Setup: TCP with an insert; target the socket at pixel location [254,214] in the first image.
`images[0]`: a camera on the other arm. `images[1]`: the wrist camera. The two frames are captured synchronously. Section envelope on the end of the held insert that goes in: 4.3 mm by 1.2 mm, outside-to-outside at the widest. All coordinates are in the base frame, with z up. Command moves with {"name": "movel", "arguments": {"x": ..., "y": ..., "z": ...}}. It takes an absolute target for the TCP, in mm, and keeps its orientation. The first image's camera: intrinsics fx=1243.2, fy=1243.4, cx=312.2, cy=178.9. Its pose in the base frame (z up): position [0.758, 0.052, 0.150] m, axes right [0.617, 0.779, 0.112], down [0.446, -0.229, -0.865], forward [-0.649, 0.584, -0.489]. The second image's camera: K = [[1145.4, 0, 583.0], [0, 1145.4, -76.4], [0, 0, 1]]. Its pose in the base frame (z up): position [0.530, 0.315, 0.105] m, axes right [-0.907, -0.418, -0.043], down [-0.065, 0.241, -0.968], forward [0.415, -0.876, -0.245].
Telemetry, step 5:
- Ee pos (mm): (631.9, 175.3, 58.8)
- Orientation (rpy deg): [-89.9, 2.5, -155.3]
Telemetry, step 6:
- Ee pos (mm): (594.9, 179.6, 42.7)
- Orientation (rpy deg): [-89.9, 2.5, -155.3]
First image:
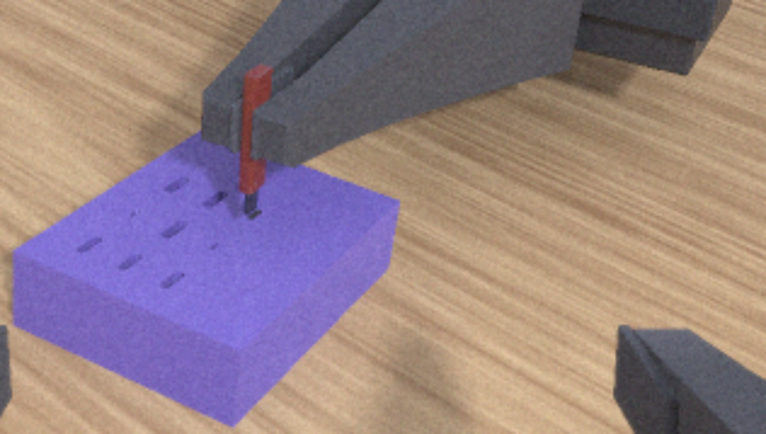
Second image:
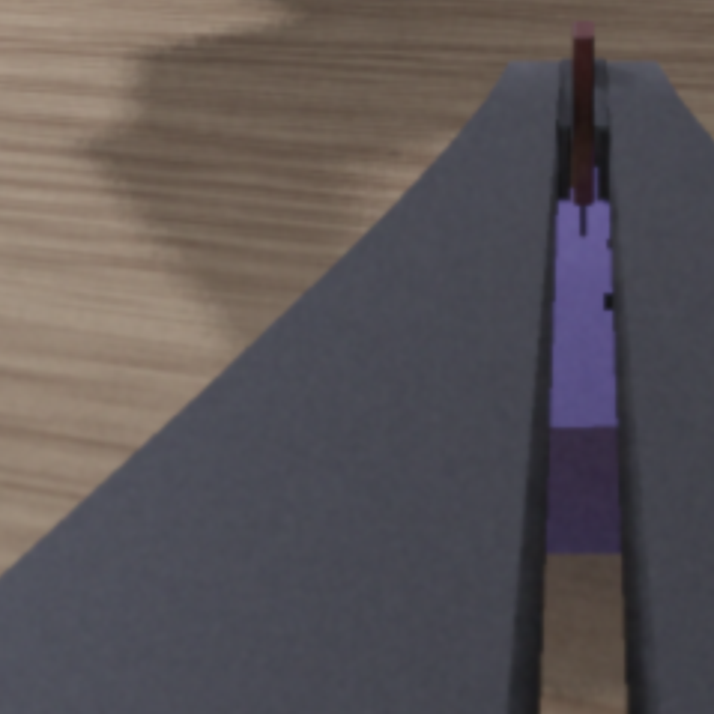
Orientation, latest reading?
[-89.9, 2.5, -155.3]

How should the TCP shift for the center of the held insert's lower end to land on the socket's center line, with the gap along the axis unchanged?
{"name": "movel", "arguments": {"x": 588.6, "y": 185.9, "z": 42.7}}
